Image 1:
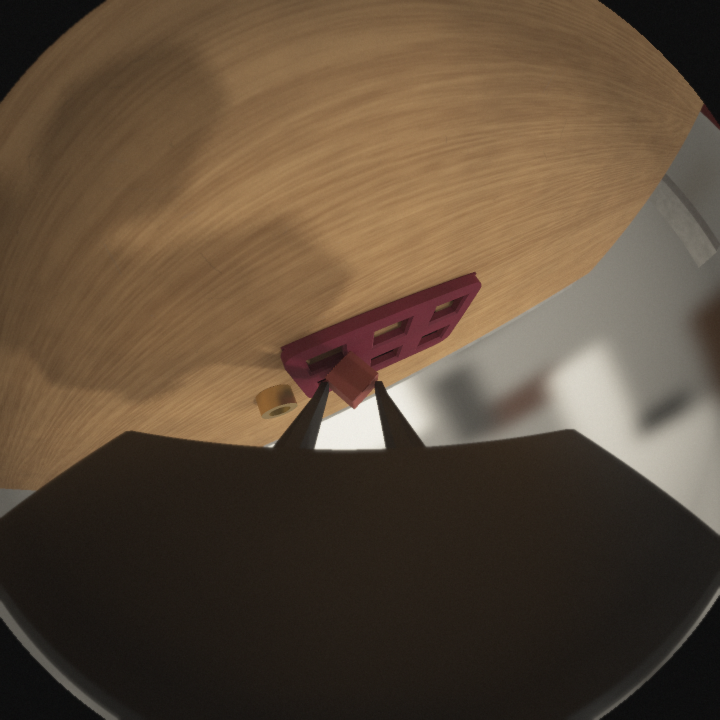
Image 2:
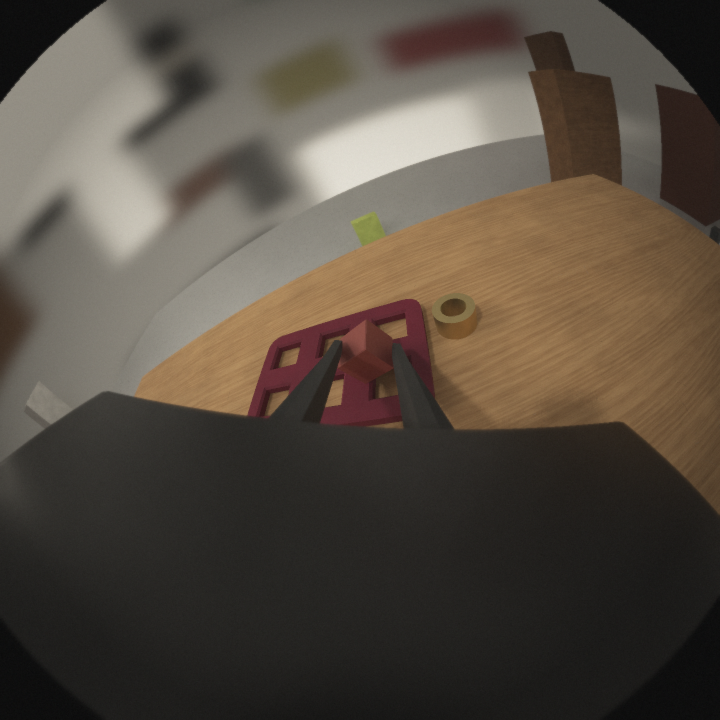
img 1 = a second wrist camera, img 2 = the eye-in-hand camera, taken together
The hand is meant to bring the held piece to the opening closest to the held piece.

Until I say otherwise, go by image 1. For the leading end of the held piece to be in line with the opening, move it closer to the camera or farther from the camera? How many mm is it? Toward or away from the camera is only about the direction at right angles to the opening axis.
11.5 mm closer
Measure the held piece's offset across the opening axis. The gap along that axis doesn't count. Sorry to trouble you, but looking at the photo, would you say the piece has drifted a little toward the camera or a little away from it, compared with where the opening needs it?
away
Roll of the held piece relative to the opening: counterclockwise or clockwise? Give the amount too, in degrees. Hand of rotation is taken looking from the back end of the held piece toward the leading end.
0 deg
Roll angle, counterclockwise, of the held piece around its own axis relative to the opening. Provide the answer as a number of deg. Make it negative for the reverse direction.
0
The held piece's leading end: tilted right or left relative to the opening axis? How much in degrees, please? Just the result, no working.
24 deg left
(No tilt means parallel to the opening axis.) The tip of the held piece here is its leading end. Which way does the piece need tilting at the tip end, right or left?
Right
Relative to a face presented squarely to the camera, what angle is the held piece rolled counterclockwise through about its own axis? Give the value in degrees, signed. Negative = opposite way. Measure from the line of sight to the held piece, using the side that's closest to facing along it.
-11
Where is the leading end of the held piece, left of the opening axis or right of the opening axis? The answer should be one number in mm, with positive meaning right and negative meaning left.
5.2
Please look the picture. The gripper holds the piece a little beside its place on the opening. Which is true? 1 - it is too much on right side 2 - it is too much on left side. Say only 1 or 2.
1
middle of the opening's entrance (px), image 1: (327, 361)
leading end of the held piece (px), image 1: (339, 369)
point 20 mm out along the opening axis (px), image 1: (338, 387)
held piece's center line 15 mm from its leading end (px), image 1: (354, 383)
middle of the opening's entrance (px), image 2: (390, 377)
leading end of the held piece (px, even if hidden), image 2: (379, 361)
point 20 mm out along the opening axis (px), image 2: (380, 359)
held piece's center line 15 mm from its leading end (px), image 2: (363, 351)
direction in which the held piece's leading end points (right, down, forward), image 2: [0.75, 0.44, 0.50]
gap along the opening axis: 5.5 mm
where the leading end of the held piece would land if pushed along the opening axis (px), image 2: (382, 366)
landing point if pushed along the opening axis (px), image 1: (336, 363)
